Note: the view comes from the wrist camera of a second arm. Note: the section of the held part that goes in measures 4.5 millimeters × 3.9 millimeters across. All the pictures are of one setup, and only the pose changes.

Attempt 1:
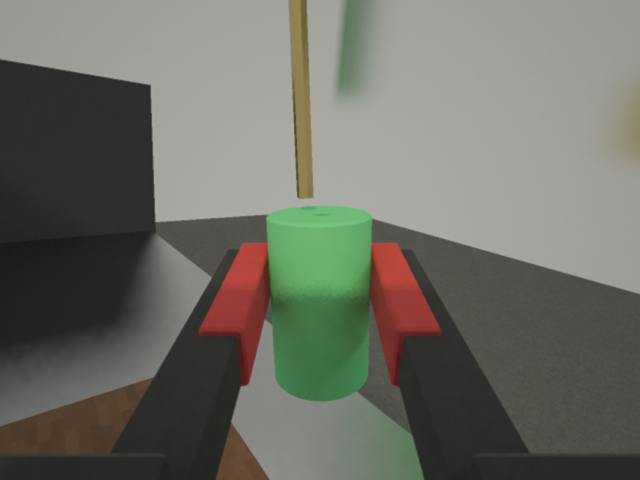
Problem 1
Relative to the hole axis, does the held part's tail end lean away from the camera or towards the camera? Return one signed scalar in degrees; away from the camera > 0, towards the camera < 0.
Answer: 3
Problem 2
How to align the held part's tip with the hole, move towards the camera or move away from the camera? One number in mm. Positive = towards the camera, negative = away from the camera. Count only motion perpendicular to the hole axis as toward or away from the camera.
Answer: 1
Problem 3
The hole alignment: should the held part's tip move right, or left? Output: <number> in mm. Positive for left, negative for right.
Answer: -4
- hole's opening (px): (321, 214)
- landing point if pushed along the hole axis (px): (305, 213)
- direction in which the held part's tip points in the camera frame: [0.03, 0.98, 0.20]

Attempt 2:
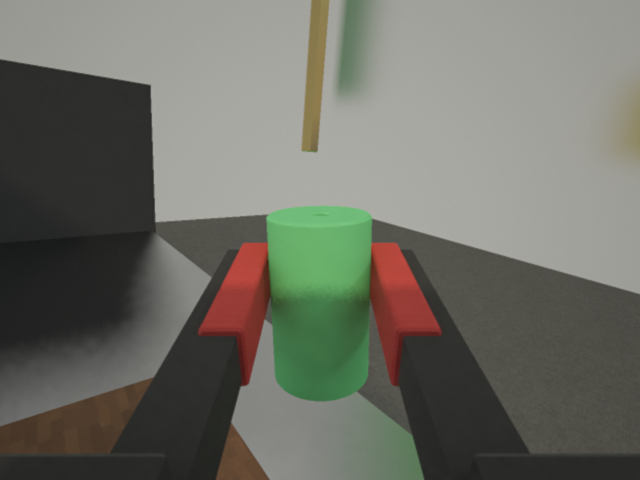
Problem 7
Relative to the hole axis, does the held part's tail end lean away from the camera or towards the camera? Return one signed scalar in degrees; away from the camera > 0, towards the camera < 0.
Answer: 1
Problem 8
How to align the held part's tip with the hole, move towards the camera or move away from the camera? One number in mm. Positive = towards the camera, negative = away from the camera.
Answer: -3
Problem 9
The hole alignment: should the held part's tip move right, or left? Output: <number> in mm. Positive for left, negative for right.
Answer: -3
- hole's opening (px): (321, 214)
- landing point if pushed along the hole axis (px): (310, 216)
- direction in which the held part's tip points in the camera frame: [-0.08, 0.97, 0.24]

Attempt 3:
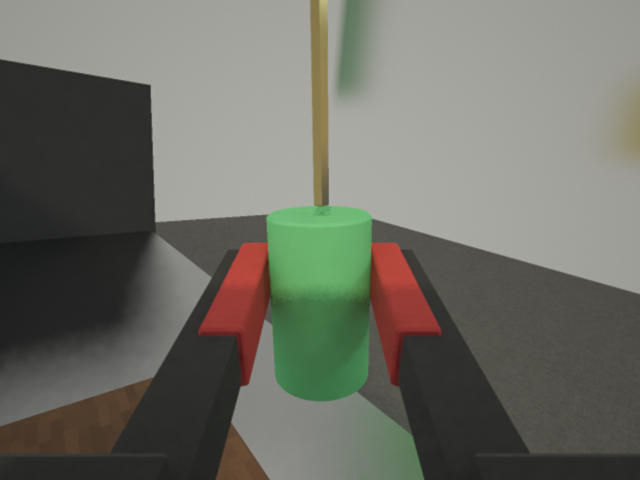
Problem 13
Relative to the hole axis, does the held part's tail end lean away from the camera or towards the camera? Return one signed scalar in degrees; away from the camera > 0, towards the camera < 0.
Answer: 0
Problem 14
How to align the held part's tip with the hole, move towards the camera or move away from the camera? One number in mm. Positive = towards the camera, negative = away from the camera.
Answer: 0
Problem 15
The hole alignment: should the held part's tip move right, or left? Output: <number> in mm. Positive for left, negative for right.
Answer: 0
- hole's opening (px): (321, 214)
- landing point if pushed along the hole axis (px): (321, 214)
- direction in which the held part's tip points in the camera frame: [0.01, 0.97, 0.25]

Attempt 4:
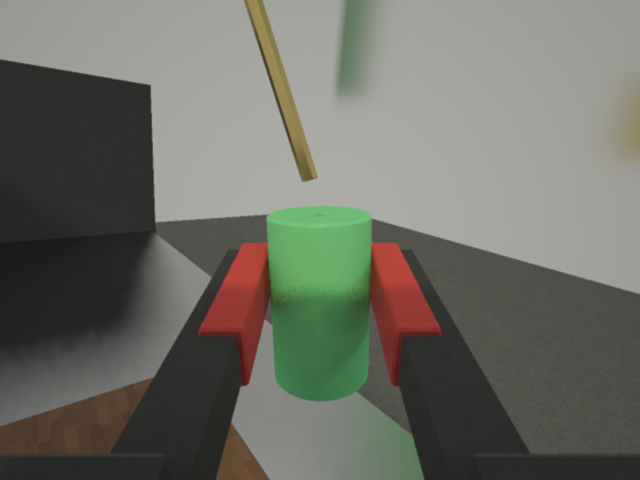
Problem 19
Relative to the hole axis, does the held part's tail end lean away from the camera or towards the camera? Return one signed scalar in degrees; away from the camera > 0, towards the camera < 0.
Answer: 6
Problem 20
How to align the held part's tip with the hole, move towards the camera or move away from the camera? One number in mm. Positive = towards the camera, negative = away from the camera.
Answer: 2
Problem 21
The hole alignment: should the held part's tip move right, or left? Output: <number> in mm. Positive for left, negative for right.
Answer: -3
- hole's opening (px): (321, 214)
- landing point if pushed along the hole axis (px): (310, 212)
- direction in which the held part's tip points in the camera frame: [0.30, 0.94, 0.14]

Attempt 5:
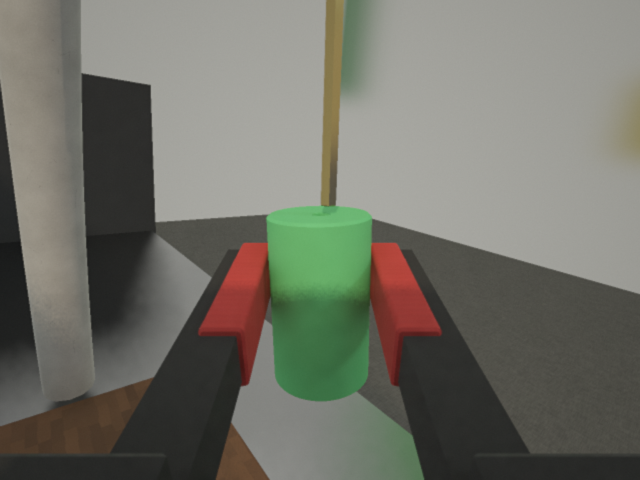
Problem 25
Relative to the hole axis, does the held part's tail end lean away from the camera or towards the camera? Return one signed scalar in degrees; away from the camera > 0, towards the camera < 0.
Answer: -1
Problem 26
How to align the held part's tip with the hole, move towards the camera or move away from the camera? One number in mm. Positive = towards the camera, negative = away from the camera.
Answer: -1
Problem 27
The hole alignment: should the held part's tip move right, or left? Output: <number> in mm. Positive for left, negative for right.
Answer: 2
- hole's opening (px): (321, 214)
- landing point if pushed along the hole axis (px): (328, 214)
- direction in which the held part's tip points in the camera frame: [-0.03, 0.96, 0.27]

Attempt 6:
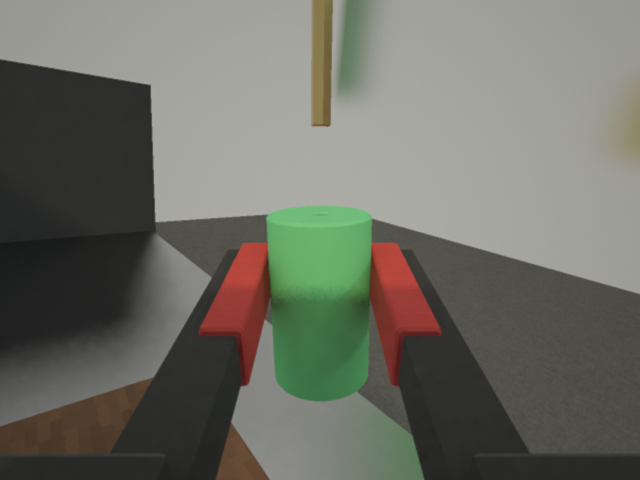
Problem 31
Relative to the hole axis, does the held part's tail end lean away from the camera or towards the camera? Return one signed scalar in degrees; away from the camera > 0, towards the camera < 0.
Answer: 0
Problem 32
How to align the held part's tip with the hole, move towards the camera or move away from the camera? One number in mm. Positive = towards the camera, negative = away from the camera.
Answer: -12
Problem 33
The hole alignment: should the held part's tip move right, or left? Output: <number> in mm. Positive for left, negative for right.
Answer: 0
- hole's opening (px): (321, 214)
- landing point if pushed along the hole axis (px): (321, 223)
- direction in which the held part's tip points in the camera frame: [-0.01, 0.97, 0.25]

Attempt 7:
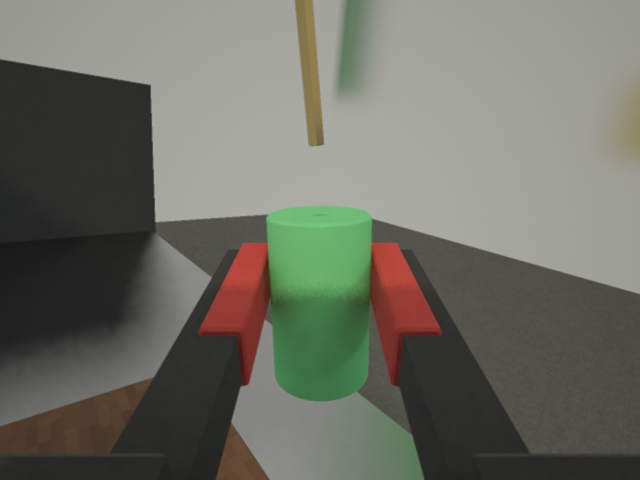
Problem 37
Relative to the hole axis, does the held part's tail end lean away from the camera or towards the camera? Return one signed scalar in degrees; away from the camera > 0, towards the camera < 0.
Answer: -7
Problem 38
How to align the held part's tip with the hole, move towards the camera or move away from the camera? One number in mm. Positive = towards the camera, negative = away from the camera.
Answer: 0
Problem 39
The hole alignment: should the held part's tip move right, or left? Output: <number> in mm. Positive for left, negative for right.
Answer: -1
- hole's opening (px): (321, 214)
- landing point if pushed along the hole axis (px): (317, 213)
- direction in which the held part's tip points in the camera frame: [0.09, 0.92, 0.37]
